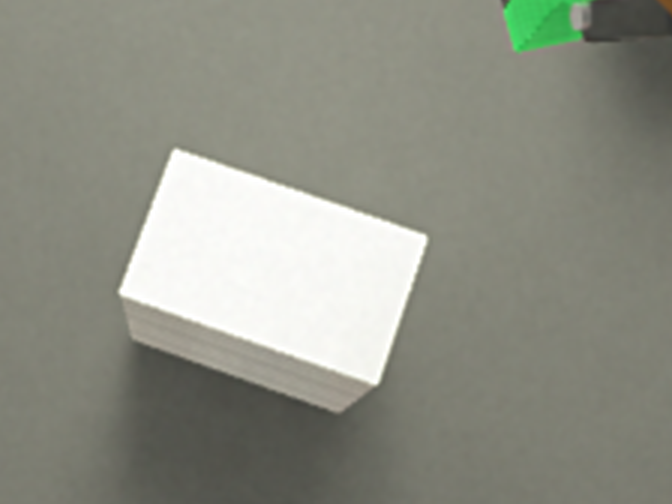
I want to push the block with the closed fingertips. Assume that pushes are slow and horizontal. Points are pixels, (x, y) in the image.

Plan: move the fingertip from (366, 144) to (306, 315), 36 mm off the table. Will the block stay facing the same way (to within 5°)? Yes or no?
No
